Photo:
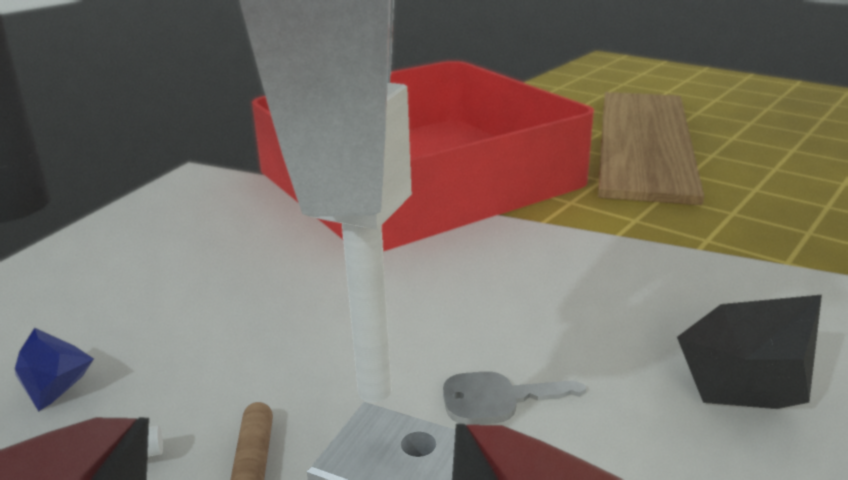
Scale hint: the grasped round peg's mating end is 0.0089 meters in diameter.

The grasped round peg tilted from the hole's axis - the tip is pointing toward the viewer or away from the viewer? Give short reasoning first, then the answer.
If it were straight, the grasped round peg would be seen about 51° from end-on
It's seen about 49° from end-on
Its upper end leans 51 - 49 = 2° toward the viewer, so its tip points away from the viewer
Answer: Away
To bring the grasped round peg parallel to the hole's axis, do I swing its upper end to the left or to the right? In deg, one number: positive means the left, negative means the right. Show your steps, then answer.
Tip at [374, 390]
50 mm back along its center line: [361, 222]
If it were straight, that would be at [363, 218]
The difference has a component of 2.1 px to the left
At about 4.41 px/mm, that's 2.1 / 4.41 = 0.5 mm
Its upper end leans asin(0.5 / 50) = 1° that way, so its tip points to the right
Answer: -1
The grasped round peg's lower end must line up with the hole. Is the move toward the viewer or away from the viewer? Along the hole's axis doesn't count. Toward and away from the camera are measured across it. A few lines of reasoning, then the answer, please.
Tip at [374, 390], hole at [418, 443]
Gap along the axis ≈ 12.8 mm
Pushed straight in, it lands at [377, 428]
Its miss has a component of 18.0 px away from the viewer
Scale that way ≈ 2.64 px/mm
Offset = 18.0 / 2.64 = 6.8 mm
Answer: Toward
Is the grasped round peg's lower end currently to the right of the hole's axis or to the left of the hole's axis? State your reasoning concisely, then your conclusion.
Tip at [374, 390], hole at [418, 443]
Gap along the axis ≈ 12.8 mm
Pushed straight in, it lands at [377, 428]
Its miss has a component of 40.3 px to the left
Scale that way ≈ 3.79 px/mm
Offset = 40.3 / 3.79 = 10.6 mm
Answer: Left
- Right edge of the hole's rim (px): [436, 442]
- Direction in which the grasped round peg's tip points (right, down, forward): [0.03, 0.86, 0.50]
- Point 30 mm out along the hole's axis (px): [415, 350]
